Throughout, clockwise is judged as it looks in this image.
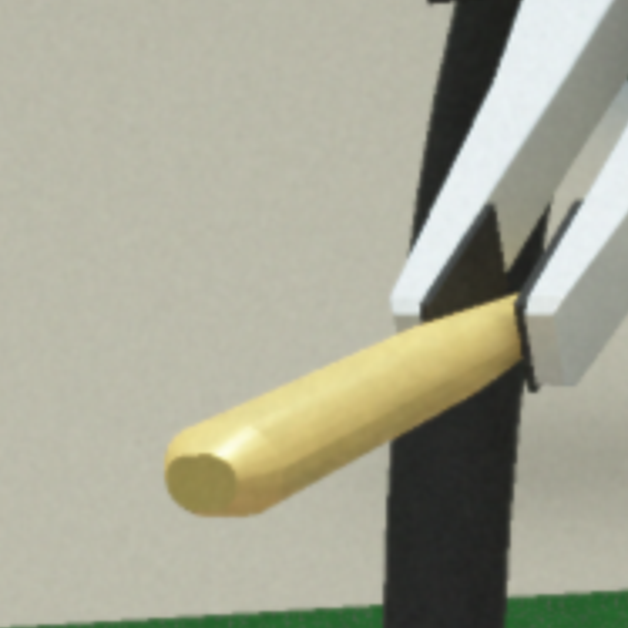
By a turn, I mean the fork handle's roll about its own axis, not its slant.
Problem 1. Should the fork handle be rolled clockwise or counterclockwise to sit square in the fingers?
clockwise
